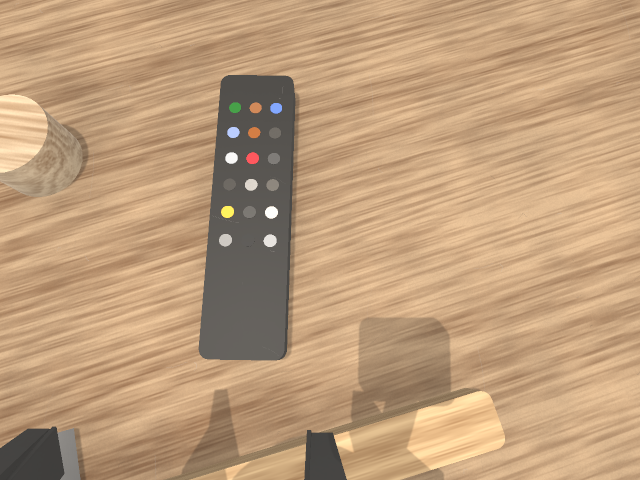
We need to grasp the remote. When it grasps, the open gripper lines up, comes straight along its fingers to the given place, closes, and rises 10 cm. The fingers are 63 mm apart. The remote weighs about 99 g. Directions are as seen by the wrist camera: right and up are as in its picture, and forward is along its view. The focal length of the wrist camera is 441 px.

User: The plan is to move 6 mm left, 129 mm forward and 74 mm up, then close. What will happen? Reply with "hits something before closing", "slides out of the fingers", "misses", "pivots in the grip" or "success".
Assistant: success
